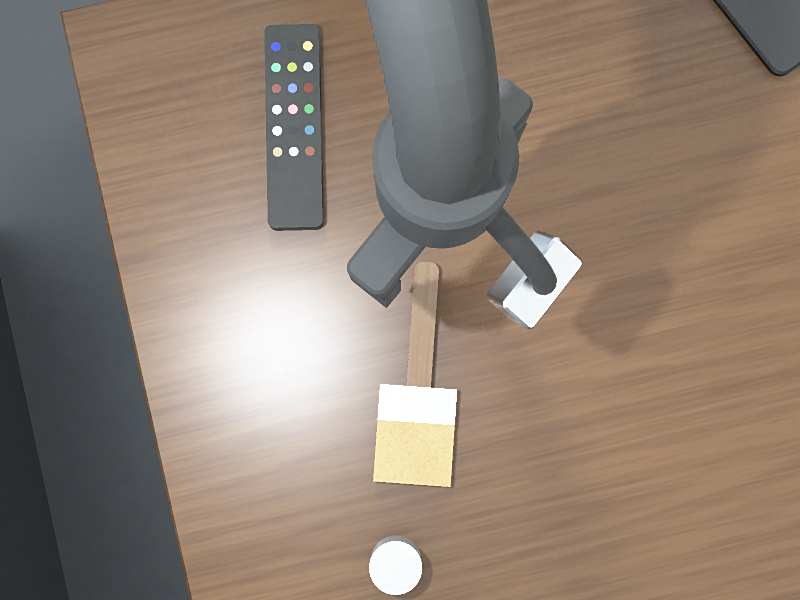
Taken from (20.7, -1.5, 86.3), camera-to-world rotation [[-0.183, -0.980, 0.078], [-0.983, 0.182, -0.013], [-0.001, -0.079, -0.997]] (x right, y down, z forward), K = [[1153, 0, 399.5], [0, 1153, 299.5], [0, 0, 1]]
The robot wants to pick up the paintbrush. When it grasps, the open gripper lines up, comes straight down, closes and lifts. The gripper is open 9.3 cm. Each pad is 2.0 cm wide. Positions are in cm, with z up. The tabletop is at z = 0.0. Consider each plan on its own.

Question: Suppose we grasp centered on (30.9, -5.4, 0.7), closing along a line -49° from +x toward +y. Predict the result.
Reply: A finger catches its edge, and pushes it aside.

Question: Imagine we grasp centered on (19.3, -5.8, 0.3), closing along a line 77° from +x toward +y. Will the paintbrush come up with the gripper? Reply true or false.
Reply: false

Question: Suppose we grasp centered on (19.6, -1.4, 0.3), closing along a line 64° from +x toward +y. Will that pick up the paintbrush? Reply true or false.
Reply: true

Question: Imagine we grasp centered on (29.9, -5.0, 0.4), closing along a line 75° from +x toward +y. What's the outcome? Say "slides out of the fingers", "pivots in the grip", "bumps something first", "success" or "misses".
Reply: success

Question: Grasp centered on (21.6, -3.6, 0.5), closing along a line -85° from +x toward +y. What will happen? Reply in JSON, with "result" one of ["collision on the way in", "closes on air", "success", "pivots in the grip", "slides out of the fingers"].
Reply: {"result": "success"}

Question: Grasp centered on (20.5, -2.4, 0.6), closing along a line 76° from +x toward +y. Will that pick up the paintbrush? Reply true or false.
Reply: true

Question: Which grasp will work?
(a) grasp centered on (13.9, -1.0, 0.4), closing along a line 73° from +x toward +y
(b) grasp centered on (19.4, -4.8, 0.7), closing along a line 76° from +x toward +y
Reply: (a)

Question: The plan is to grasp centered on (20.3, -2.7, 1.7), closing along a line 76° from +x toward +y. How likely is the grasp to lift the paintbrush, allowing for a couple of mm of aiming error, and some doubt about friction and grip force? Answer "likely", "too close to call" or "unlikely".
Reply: unlikely

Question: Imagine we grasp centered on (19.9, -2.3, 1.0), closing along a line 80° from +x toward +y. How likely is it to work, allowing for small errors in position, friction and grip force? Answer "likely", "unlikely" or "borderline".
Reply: likely
